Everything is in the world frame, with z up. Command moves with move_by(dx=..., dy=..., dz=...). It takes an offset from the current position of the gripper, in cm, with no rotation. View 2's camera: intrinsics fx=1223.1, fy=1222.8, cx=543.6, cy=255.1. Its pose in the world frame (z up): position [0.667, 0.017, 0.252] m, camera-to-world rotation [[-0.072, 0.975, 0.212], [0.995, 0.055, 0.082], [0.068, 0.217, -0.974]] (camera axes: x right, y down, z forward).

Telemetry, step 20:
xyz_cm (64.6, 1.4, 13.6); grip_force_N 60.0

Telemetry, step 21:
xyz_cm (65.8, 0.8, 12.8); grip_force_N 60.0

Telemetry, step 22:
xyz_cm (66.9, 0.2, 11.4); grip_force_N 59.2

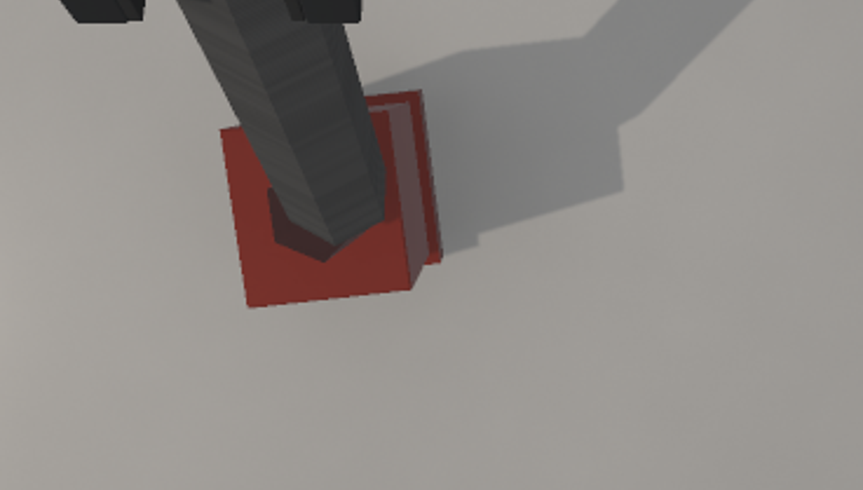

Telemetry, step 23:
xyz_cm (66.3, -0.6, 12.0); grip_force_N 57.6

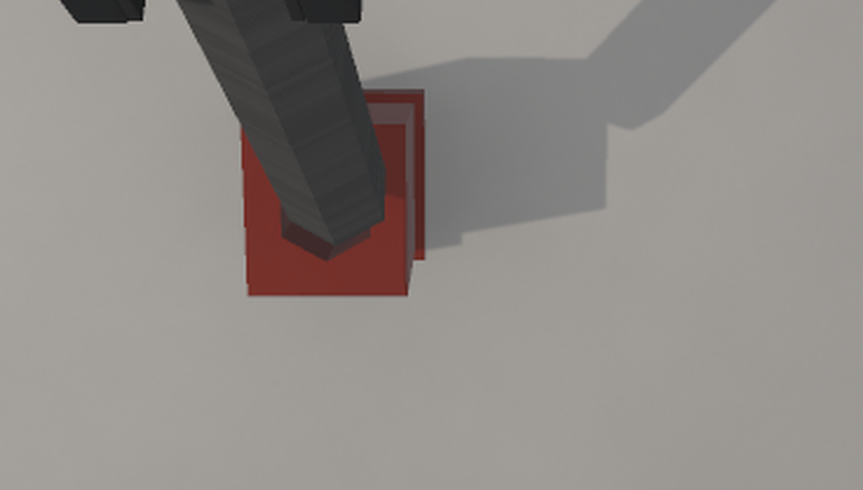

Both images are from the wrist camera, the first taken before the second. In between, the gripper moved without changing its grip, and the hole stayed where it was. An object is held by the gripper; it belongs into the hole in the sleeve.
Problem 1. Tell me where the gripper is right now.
(66.3, -0.6, 12.0)
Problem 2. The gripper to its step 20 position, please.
move_by(dx=-1.7, dy=2.0, dz=1.6)
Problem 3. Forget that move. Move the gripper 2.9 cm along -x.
move_by(dx=-2.9, dy=0.0, dz=0.0)
